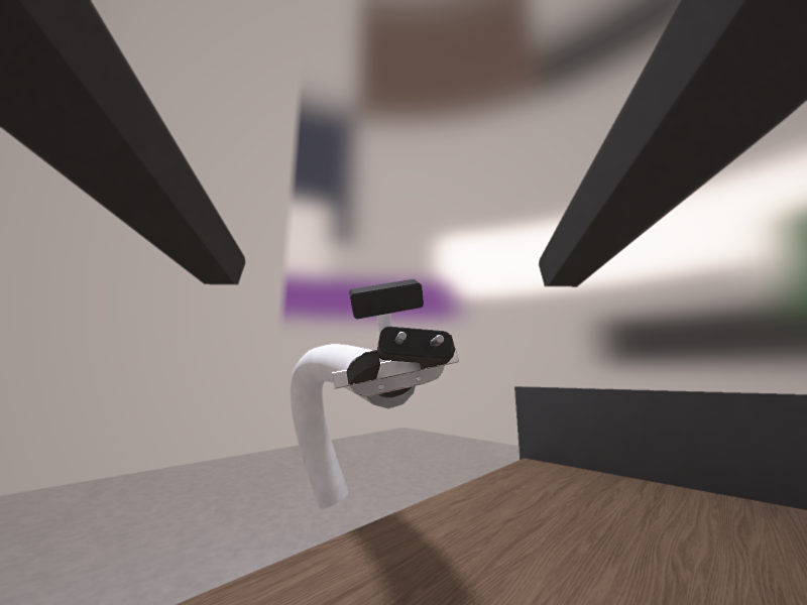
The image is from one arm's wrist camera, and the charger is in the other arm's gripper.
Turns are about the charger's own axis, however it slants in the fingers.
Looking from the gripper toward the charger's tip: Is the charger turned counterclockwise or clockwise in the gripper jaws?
Counterclockwise

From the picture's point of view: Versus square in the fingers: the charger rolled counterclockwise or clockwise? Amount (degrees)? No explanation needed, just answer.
16.0° clockwise
